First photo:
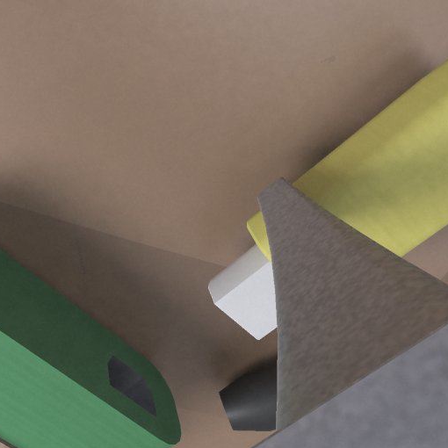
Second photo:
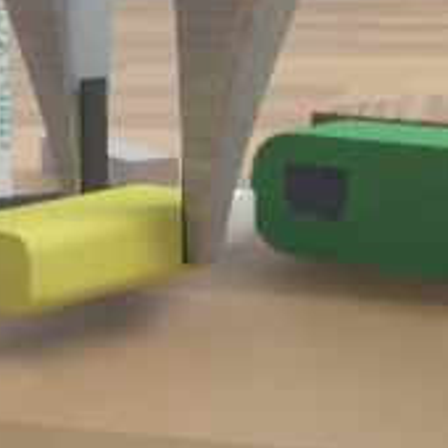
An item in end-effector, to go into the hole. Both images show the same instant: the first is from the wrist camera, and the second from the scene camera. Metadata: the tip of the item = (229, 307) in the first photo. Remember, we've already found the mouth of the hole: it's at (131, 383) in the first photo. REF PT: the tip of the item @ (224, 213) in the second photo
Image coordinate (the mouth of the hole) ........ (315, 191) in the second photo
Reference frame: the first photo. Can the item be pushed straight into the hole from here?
Yes. It's lined up and straight, so guide it straight in.

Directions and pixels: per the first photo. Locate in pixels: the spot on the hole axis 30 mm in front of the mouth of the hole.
(253, 290)

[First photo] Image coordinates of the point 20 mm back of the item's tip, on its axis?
(322, 237)

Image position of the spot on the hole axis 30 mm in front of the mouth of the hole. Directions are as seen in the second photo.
(202, 218)

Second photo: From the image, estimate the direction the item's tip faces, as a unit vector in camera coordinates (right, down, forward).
[0.72, -0.16, 0.67]

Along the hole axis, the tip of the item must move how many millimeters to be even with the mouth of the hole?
24.6 mm

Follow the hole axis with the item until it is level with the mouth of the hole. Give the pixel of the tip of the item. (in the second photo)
(316, 191)

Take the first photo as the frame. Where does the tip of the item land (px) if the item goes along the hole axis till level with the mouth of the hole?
(130, 383)

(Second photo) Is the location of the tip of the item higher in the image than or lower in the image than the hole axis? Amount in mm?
0.0 mm
